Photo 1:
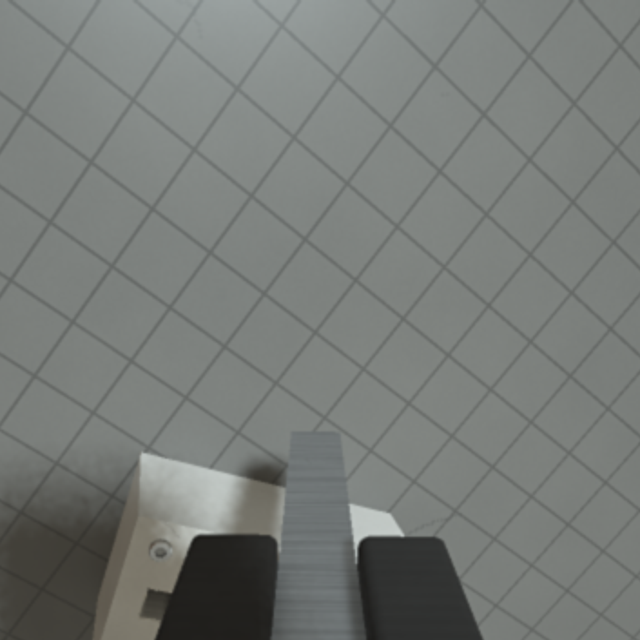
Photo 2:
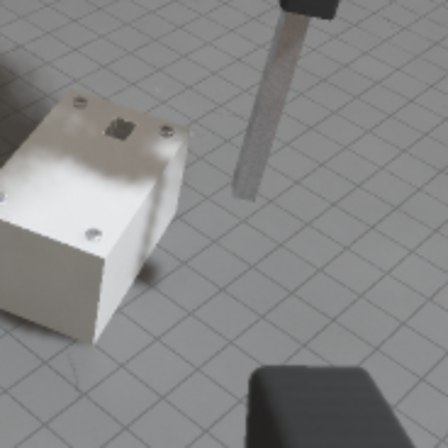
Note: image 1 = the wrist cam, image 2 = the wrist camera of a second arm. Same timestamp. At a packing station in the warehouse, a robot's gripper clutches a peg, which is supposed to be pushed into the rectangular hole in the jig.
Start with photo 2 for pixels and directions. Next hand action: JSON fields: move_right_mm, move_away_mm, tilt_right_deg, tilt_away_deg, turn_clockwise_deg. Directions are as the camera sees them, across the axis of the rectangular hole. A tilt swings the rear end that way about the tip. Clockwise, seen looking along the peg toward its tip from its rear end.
{"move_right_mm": -34.2, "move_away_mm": 24.1, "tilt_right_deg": -3, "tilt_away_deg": -11, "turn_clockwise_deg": 18}
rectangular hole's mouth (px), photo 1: (167, 607)
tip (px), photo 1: (315, 447)
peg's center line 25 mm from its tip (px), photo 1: (316, 499)
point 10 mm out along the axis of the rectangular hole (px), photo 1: (168, 639)
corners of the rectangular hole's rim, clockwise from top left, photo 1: (148, 589), (194, 598), (185, 626), (139, 617)
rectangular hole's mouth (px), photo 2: (120, 128)
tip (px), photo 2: (243, 191)
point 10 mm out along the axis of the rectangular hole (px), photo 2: (124, 98)
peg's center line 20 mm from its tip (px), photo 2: (264, 120)
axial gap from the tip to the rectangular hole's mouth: 5 mm
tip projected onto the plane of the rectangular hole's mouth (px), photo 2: (239, 207)
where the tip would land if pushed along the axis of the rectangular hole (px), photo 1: (310, 437)
